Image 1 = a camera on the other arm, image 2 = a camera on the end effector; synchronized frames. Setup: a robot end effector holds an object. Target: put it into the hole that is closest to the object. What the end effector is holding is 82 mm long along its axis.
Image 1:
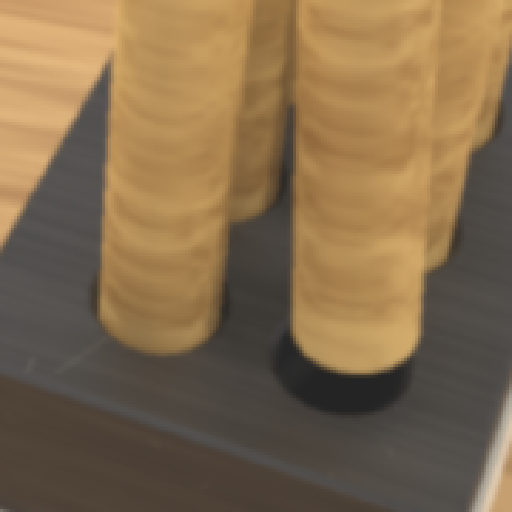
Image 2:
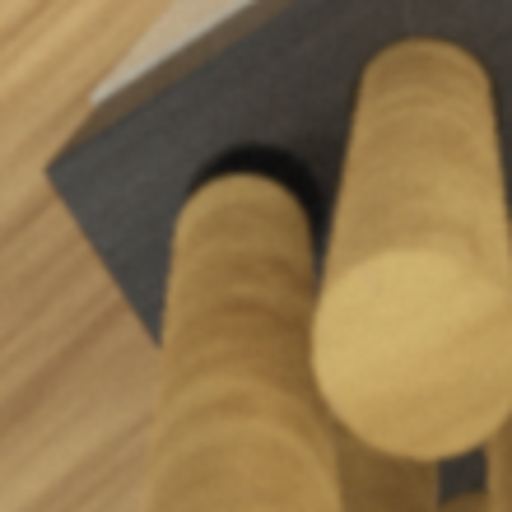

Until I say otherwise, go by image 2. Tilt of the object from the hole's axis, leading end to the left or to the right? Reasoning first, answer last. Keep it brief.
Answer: Leading end at [242, 242]
30 mm back along its center line: [241, 383]
If it were straight, that would be at [192, 381]
The difference has a component of 47.3 px to the right
At about 11.81 px/mm, that's 47.3 / 11.81 = 4.0 mm
Its tail end leans asin(4.0 / 30) = 8° that way, so its leading end points to the left
Final answer: left
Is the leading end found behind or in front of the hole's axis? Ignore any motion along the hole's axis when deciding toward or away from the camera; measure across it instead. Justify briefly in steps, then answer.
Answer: Image 2: leading end at [242, 242], hole at [257, 216]
Image 1: leading end at [355, 327], hole at [340, 357]
Let g be the gap along the axis, d the offset away from image 2's camera, and s the offset to the right in image 2
s ≈ -0.6 mm
In image 2 it looks 3.1 mm out along the axis: 0.38 g + 0.93 d = 3.1
In image 1 it looks 3.7 mm out along the axis: 0.63 g + 0.36 d + 0.69 s = 3.7
Solving: g = 6.0 mm, d = 0.9 mm
Final answer: behind
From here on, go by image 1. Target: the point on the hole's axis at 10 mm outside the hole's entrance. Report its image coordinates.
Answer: [350, 302]
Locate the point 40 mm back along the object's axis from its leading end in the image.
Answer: [366, 48]
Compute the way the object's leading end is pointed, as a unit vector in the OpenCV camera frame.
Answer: [0.06, 0.80, 0.59]
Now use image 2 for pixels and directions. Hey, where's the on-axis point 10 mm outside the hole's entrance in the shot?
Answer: [244, 252]
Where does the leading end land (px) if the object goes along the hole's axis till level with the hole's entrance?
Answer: [250, 221]
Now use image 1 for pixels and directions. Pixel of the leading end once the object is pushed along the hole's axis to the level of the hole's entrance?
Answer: [349, 360]
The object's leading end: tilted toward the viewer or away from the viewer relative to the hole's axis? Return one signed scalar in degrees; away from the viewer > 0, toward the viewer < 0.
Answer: -6
